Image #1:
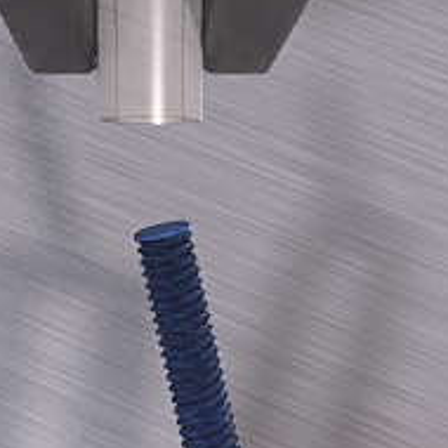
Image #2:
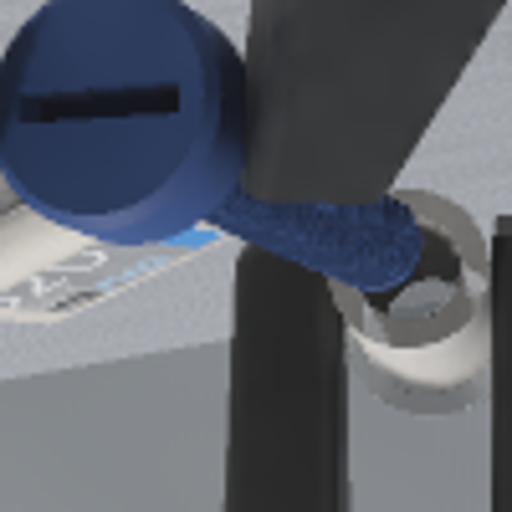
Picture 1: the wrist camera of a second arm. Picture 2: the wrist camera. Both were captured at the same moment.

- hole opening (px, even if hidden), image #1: (149, 119)
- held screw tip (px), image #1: (161, 227)
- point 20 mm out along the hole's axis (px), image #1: (149, 316)
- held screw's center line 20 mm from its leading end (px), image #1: (203, 414)
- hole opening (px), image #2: (408, 268)
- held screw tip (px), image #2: (376, 244)
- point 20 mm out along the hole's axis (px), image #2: (384, 211)
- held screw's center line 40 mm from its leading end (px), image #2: (110, 109)
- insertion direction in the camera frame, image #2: [0.19, 0.06, 0.98]
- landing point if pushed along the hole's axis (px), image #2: (389, 273)
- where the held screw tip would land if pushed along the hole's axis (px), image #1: (161, 120)
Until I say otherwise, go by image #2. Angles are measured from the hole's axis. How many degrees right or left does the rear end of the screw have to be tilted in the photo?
13° right.
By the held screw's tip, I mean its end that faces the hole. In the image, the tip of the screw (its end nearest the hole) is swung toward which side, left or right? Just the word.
right
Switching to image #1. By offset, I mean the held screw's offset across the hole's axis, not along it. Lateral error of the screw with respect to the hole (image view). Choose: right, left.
Right
